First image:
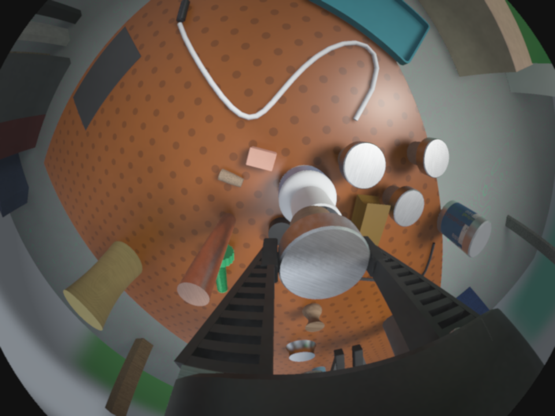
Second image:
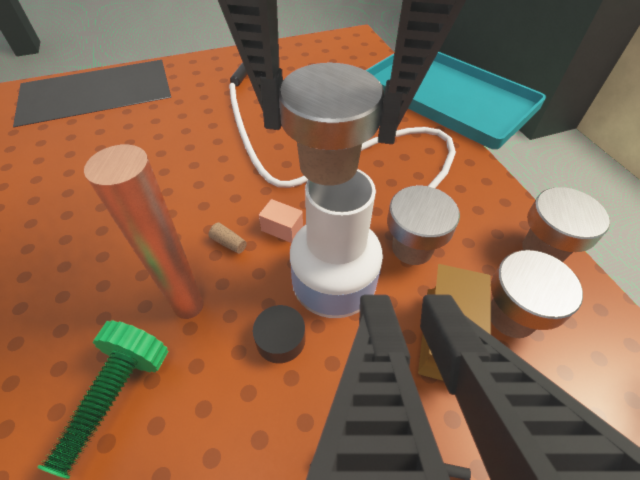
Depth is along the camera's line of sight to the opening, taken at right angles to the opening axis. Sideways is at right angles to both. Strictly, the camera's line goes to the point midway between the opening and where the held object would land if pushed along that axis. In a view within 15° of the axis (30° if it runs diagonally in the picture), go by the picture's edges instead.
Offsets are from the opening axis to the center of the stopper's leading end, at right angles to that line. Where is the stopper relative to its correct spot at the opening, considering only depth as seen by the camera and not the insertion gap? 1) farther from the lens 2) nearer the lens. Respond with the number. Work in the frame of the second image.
1

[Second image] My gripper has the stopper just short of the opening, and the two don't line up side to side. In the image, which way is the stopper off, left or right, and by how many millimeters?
Left, 6.6 mm

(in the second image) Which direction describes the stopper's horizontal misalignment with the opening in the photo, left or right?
Left

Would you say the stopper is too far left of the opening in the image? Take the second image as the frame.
Yes
